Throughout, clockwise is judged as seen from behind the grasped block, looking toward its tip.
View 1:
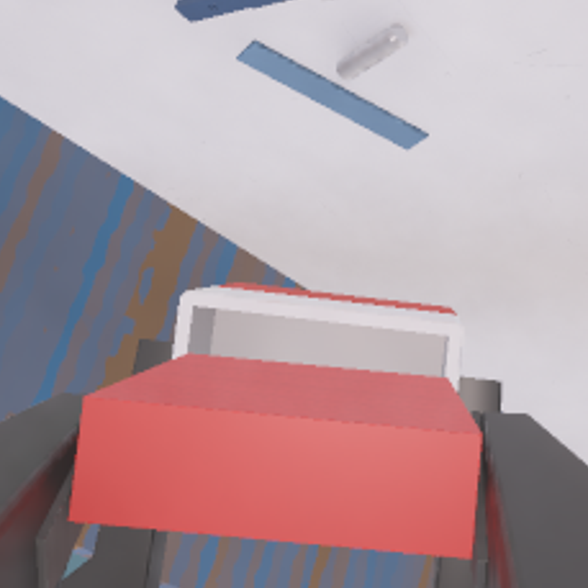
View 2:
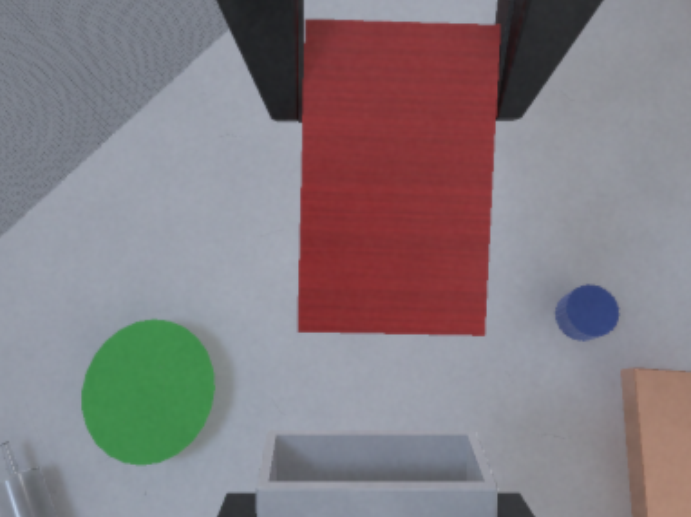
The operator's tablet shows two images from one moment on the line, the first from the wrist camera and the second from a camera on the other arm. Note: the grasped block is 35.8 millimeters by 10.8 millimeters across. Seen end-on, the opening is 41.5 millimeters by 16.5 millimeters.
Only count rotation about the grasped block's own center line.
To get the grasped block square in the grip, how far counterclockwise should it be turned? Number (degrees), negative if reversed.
3
